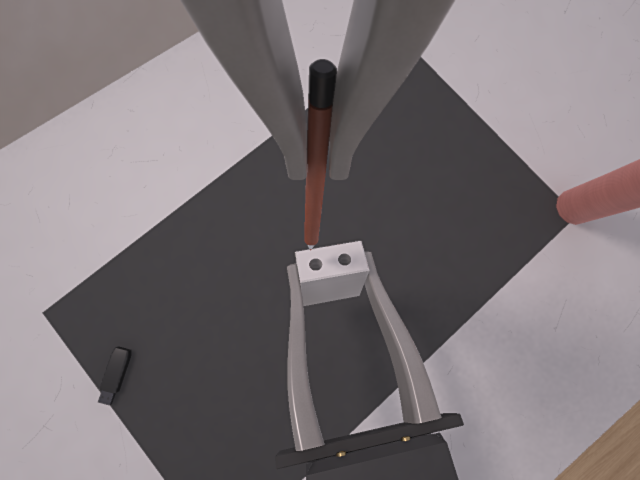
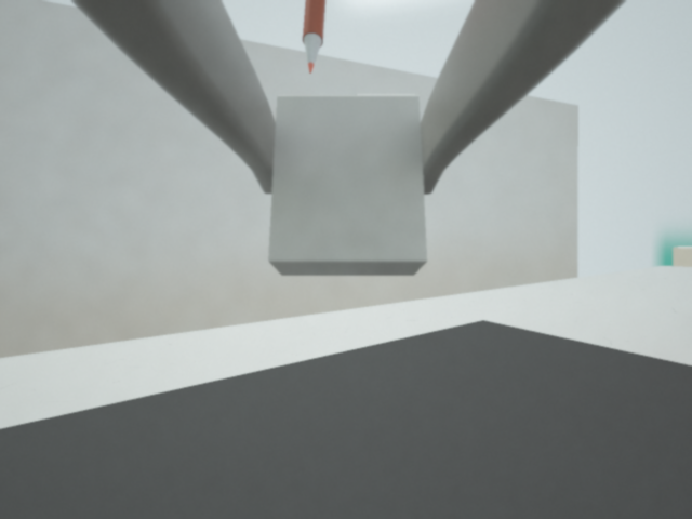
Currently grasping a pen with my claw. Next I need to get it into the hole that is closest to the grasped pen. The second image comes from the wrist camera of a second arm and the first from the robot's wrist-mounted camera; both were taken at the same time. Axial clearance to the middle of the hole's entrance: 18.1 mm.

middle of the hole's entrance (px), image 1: [315, 264]
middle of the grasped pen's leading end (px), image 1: [310, 249]
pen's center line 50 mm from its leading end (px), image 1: [313, 203]
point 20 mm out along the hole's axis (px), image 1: [315, 251]
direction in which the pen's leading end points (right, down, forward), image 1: [-0.05, 0.45, 0.89]
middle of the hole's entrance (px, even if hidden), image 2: [316, 112]
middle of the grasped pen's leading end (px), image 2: [310, 72]
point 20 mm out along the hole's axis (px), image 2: [317, 63]
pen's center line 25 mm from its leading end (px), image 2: [314, 15]
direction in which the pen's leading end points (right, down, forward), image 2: [-0.04, 0.97, -0.23]
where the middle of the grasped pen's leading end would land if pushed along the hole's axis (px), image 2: [309, 117]
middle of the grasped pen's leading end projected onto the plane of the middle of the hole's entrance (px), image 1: [310, 261]
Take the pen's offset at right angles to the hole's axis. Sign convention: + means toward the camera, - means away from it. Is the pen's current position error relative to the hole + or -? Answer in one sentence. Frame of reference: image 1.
The error is -.
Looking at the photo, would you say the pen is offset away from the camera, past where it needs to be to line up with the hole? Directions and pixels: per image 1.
Yes
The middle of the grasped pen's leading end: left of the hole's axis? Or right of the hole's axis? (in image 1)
left
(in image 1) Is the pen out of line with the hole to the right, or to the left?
left
